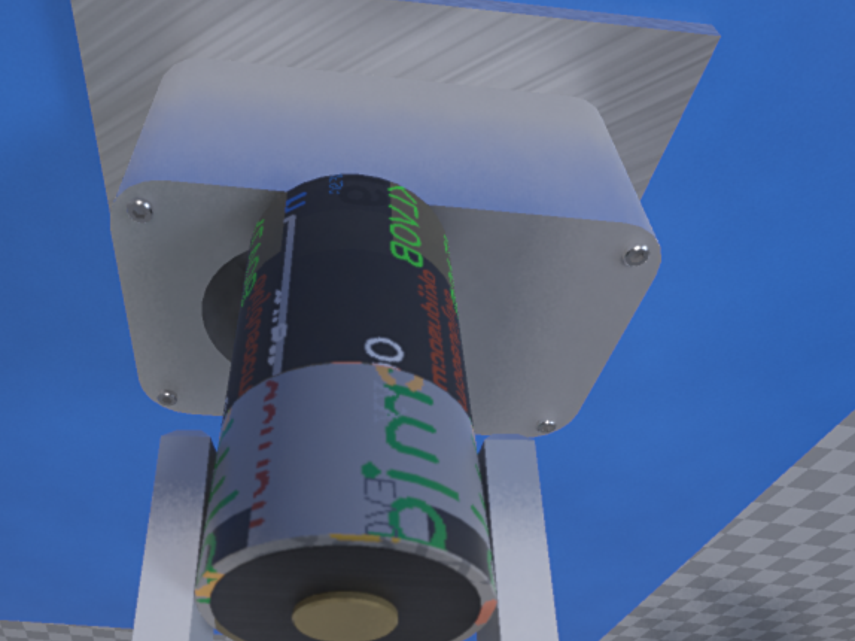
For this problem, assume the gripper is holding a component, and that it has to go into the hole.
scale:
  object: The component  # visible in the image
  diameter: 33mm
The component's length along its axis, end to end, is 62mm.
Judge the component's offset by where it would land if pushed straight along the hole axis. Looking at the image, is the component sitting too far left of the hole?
No

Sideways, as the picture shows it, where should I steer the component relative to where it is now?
Further left

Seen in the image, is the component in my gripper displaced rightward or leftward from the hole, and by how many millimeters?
Rightward, 8.2 mm

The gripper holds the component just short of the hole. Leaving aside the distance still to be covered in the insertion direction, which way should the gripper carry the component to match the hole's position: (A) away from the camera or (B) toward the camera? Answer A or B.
A
